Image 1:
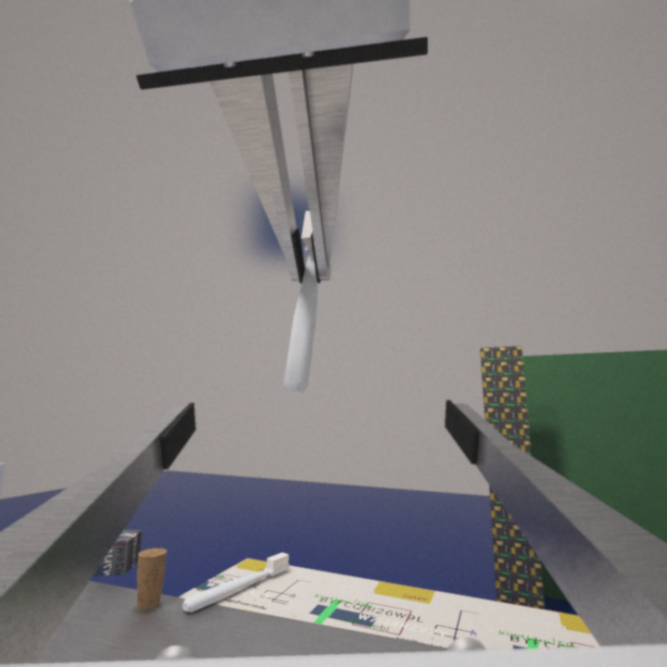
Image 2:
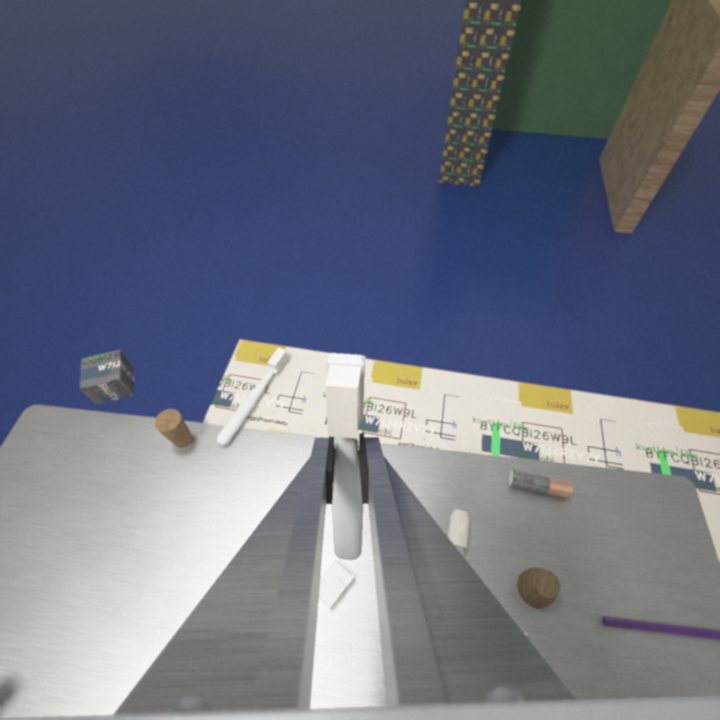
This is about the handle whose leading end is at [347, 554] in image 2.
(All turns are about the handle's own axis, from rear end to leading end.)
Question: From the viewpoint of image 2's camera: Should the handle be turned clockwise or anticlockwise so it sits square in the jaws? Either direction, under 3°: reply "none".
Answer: anticlockwise
